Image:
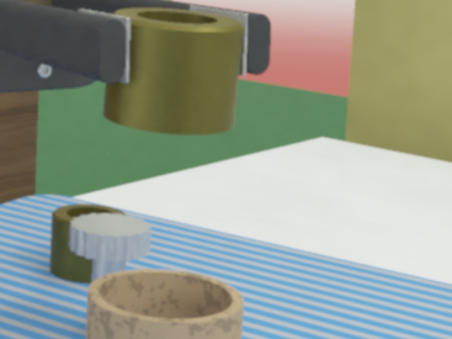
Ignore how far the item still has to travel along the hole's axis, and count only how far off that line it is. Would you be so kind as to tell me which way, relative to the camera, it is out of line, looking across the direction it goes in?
Away from the camera
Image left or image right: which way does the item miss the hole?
Image left
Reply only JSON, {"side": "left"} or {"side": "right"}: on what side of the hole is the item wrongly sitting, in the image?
{"side": "left"}
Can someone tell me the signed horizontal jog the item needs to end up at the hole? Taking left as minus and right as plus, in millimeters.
+1 mm
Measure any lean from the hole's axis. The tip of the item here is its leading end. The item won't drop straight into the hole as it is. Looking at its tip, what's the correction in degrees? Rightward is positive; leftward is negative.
+2.2°
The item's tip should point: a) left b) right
b
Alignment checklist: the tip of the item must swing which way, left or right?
right
